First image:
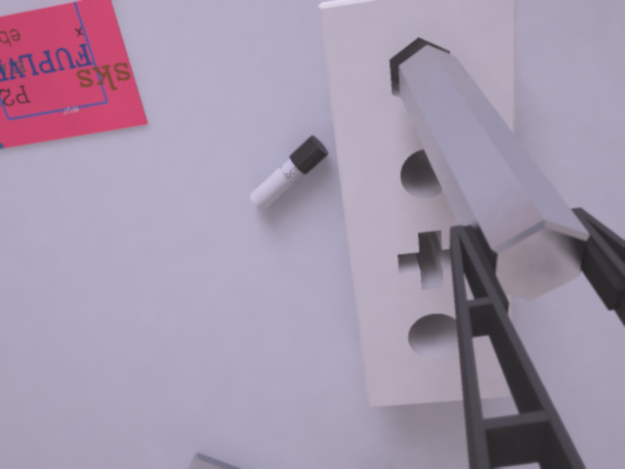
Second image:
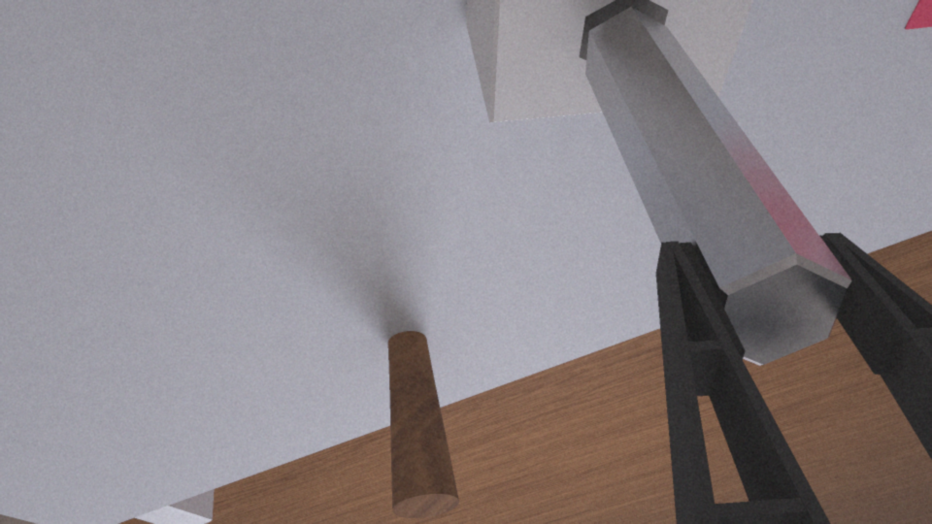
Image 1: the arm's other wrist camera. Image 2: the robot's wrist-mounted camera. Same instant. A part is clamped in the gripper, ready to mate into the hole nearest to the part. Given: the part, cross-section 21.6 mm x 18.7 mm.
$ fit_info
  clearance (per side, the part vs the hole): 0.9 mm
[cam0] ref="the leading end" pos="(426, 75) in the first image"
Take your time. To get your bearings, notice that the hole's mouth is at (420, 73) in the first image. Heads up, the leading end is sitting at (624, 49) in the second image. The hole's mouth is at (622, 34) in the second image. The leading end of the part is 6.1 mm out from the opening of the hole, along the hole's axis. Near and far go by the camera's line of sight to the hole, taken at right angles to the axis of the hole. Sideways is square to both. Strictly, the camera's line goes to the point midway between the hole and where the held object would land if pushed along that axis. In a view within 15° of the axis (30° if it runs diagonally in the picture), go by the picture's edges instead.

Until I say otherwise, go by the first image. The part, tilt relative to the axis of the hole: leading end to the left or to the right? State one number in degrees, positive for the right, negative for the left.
-6
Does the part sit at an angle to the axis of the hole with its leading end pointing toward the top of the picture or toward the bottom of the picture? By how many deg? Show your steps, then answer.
Leading end at (426, 75)
50 mm back along its center line: (470, 150)
If it were straight, that would be at (455, 105)
The difference has a component of 46.4 px toward the bottom of the picture
At about 3.9 px/mm, that's 46.4 / 3.9 = 11.9 mm
Its back end leans asin(11.9 / 50) = 14° that way, so its leading end points toward the top of the picture
Answer: 14° up
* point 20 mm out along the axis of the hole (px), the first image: (429, 82)
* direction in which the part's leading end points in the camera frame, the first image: [-0.06, -0.62, 0.78]
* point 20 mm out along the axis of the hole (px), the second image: (645, 87)
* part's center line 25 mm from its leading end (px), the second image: (651, 95)
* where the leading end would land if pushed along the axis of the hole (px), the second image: (618, 34)
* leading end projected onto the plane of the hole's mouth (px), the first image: (424, 73)
